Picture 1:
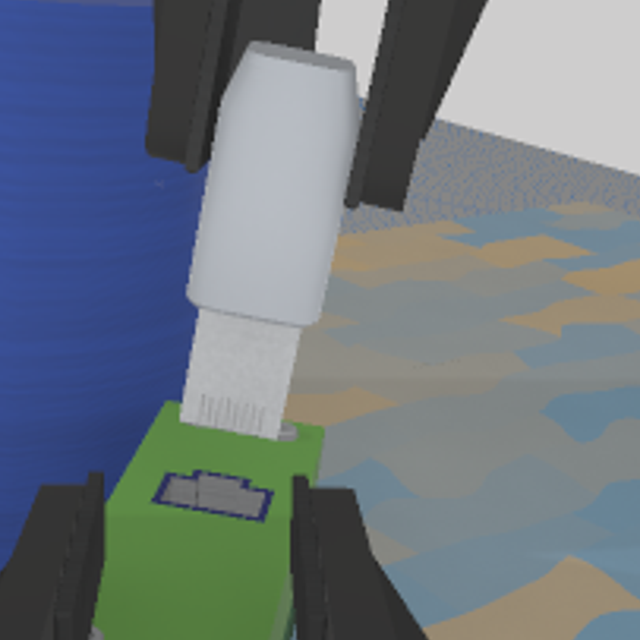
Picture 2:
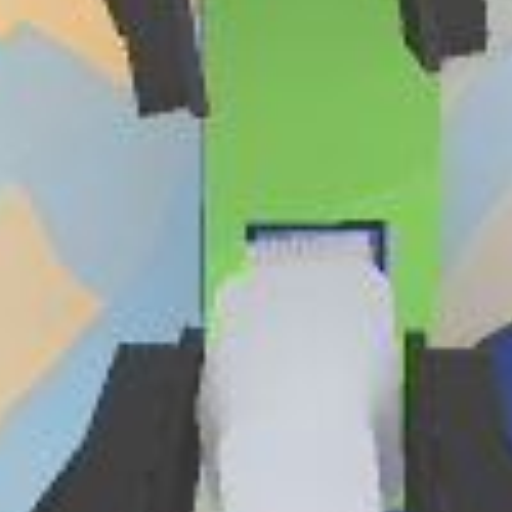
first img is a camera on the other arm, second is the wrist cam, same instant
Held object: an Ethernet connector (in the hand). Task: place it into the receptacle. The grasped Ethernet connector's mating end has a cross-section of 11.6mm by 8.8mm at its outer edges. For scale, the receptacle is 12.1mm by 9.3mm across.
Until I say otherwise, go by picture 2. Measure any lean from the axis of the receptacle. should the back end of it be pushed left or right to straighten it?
right
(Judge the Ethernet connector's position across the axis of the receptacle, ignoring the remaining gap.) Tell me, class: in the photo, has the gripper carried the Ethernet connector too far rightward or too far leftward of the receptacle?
It has carried it too far leftward.
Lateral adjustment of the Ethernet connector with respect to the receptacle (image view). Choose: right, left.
Right
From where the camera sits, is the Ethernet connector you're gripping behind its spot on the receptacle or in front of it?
In front
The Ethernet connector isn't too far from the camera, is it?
No, it isn't.
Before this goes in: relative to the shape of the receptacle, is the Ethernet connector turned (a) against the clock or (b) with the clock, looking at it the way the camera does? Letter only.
a
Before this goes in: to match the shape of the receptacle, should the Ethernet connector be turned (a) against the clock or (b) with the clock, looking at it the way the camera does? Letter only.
b
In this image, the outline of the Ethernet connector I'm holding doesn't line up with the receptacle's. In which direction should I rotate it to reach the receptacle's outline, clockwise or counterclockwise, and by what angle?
Clockwise, 6°.
